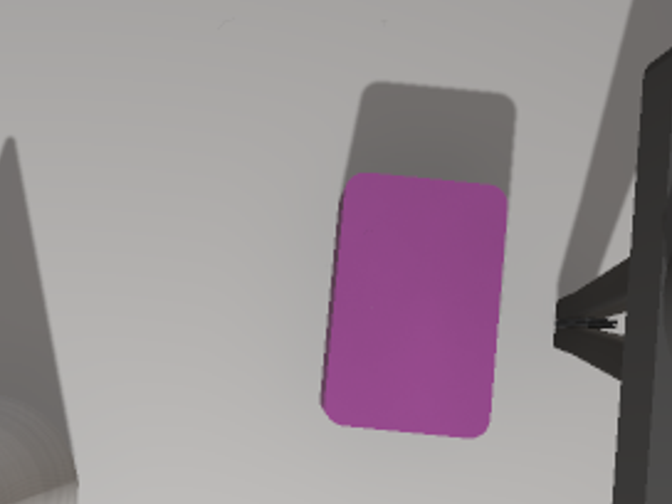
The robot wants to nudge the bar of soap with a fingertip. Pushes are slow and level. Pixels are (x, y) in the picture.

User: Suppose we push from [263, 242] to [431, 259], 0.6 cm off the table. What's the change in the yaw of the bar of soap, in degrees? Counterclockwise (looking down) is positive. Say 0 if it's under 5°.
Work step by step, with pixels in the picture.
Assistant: In the picture, it goes mostly right.
The center of mass is at [410, 305].
The push's line passes above the center of mass.
Pushing right, above the center of mass, turns it clockwise.
Answer: -24
